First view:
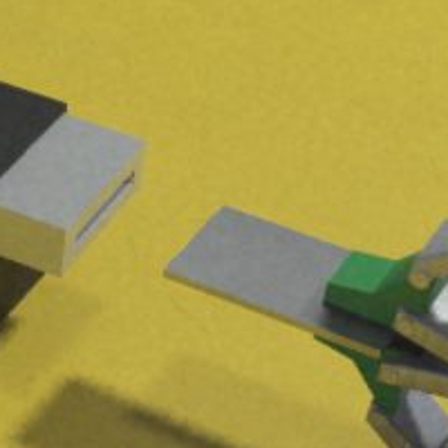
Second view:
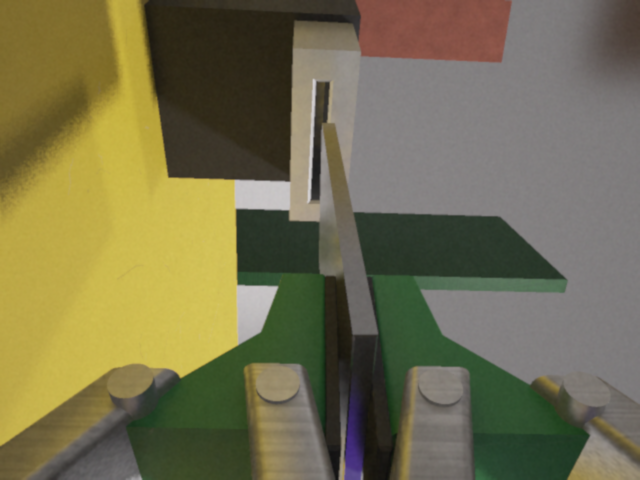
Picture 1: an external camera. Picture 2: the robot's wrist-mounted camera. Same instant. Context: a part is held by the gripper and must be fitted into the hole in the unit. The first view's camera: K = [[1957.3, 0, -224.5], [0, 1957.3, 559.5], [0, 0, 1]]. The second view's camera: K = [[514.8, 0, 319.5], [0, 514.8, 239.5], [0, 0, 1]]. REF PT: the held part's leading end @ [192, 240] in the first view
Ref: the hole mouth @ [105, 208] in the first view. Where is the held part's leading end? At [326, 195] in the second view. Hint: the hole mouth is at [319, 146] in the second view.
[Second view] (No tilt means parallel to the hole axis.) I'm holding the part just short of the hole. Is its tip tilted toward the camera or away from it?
Away from the camera.

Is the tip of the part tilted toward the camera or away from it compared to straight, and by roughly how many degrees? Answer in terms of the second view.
Away from the camera, 3°

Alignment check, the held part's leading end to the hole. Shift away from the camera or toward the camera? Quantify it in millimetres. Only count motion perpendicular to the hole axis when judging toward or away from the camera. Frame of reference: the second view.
1.2 mm away

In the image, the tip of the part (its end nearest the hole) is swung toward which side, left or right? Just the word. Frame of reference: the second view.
left

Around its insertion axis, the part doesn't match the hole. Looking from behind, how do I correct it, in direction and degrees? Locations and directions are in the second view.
Clockwise by 2°
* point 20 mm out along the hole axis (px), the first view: [172, 232]
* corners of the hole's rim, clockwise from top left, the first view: [133, 172], [132, 183], [76, 245], [77, 235]
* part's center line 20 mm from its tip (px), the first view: [261, 265]
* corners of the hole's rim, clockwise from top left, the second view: [316, 82], [330, 82], [322, 202], [310, 201]
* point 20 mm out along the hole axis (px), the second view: [321, 185]
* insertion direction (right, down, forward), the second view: [-0.03, -0.59, 0.81]
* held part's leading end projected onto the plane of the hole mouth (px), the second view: [322, 142]
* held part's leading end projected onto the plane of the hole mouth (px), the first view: [103, 208]

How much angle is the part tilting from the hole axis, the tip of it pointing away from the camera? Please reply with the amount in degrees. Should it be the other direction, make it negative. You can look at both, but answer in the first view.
3

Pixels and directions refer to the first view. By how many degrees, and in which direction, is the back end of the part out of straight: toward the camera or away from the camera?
3°, toward the camera
